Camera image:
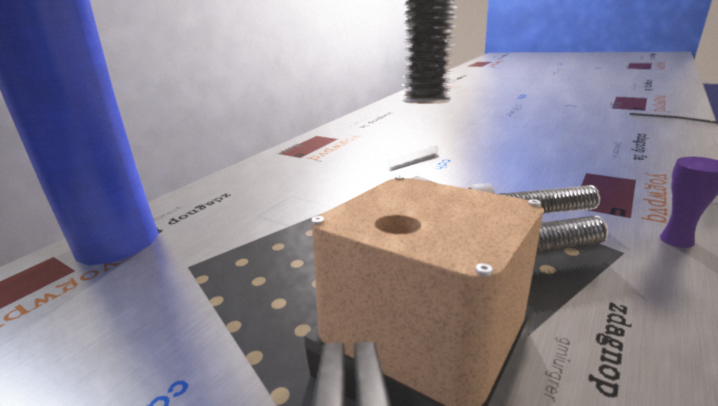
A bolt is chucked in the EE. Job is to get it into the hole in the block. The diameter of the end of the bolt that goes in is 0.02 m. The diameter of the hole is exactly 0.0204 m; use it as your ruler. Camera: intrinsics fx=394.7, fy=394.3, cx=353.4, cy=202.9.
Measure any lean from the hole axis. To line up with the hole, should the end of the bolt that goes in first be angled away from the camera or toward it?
away
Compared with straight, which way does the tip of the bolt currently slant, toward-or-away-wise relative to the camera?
Toward the camera
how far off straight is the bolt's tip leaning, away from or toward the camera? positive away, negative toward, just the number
-3°
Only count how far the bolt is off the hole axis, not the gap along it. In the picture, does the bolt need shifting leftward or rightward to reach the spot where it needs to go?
It needs shifting leftward.
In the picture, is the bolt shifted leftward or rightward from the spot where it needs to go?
It's shifted rightward.
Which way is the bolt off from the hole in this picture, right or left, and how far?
Right, 9.7 mm
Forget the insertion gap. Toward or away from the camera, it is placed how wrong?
Too far away from the camera
